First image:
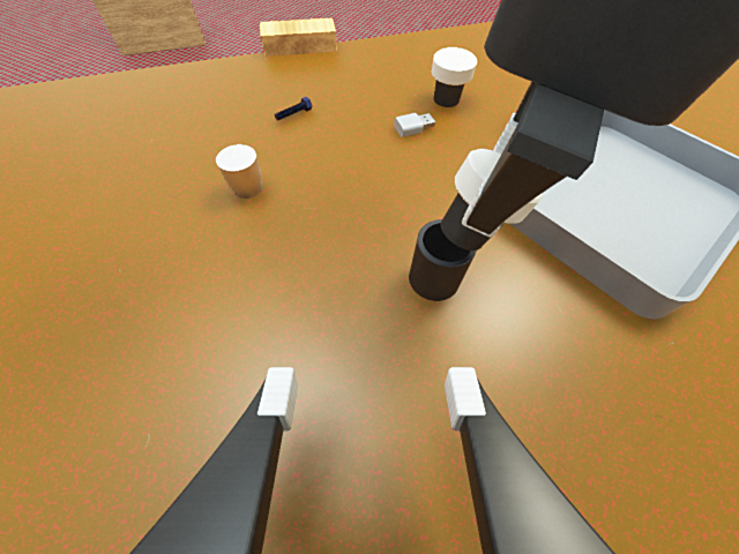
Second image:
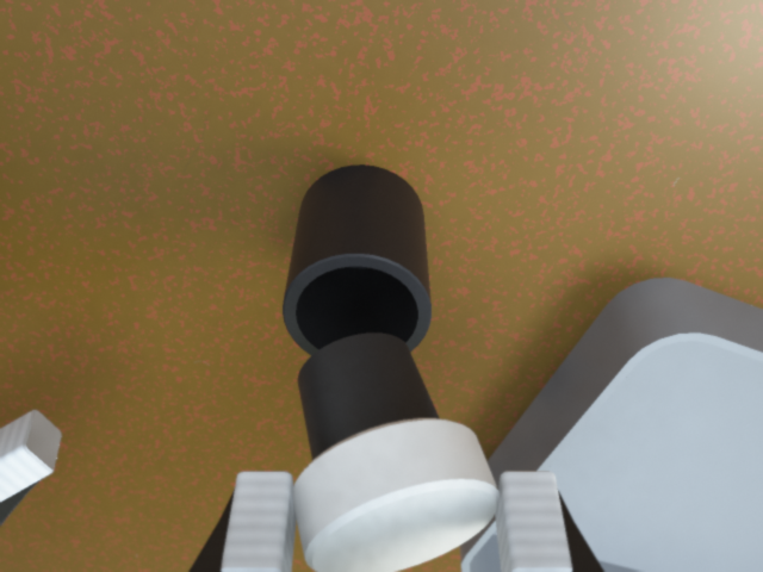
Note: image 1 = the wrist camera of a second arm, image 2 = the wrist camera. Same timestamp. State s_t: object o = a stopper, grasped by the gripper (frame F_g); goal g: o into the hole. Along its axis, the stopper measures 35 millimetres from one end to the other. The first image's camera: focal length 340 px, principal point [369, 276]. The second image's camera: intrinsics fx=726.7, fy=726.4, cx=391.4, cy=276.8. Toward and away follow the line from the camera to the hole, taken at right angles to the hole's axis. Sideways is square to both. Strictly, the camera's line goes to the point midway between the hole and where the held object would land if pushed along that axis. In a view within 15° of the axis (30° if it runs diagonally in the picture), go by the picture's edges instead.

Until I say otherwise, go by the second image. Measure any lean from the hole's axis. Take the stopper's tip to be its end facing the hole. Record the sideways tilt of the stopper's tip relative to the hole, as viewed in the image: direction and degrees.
Left, 17°

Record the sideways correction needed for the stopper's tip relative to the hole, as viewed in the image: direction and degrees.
Right, 17°

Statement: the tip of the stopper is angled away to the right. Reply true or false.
false

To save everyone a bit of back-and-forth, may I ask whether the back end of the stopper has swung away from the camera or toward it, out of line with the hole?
Away

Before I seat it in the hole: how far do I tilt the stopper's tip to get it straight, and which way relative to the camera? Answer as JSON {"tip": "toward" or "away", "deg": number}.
{"tip": "away", "deg": 12}

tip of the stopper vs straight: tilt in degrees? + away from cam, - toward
-12°

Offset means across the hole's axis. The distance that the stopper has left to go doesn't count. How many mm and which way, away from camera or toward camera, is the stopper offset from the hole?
5.3 mm away from the camera.

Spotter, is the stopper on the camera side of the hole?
No
